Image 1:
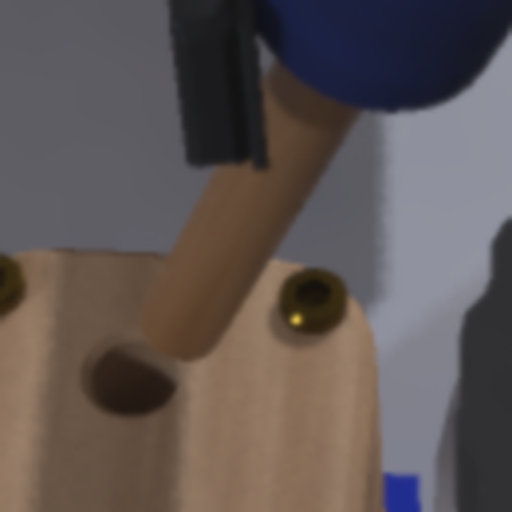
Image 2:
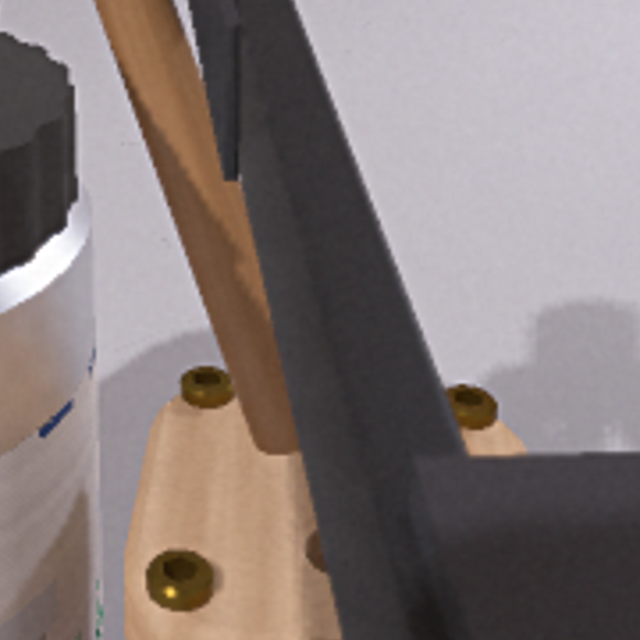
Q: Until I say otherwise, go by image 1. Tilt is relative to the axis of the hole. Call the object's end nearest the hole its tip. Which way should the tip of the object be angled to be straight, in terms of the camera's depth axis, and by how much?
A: Toward the camera, 12°

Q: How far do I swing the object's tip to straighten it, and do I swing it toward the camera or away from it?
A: 12°, toward the camera

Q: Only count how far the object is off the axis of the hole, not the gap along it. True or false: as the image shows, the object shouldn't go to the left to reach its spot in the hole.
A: False

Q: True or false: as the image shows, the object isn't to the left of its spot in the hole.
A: True

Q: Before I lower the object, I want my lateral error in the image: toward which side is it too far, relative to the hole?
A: The right.

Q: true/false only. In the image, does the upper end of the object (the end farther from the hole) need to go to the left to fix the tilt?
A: true

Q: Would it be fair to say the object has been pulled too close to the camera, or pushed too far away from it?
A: pulled
